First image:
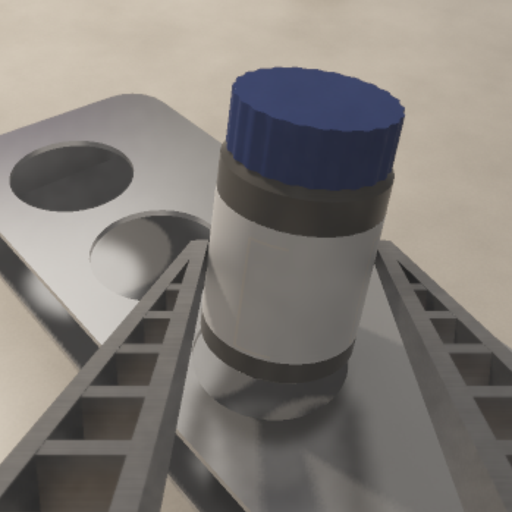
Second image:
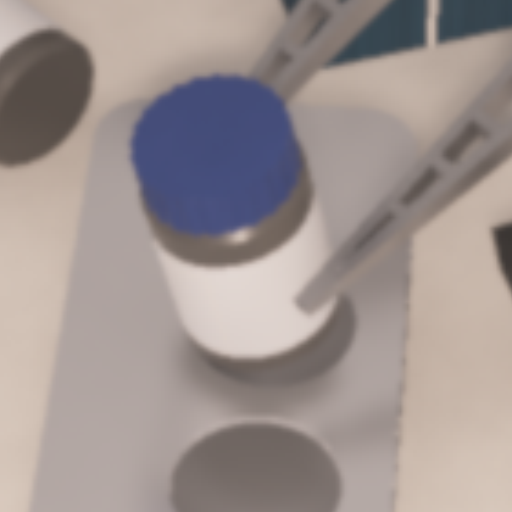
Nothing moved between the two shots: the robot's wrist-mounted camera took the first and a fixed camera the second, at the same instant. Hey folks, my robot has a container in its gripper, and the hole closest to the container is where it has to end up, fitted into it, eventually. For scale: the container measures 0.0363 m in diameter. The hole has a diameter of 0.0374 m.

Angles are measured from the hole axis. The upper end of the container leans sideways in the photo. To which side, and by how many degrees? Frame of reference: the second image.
Left, 10°

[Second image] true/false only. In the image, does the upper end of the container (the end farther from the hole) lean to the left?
true

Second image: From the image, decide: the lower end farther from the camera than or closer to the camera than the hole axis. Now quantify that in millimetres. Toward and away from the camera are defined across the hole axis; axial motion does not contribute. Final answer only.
0.3 mm closer

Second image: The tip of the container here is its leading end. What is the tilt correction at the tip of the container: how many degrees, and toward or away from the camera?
3° toward the camera

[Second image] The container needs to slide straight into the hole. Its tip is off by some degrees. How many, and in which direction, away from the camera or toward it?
3 degrees, away from the camera.
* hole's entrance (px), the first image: (270, 354)
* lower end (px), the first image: (276, 336)
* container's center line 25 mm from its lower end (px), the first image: (292, 246)
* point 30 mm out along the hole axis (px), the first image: (279, 261)
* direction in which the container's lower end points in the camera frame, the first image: [-0.13, 0.87, 0.48]
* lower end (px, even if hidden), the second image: (264, 310)
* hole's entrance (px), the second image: (273, 322)
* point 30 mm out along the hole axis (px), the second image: (271, 232)
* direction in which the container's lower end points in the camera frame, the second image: [0.19, 0.62, 0.76]
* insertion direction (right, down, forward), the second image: [0.02, 0.67, 0.74]
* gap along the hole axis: 4.6 mm
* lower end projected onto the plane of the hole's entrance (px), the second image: (264, 324)
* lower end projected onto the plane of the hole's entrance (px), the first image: (275, 349)

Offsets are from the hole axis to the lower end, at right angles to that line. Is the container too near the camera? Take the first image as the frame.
No
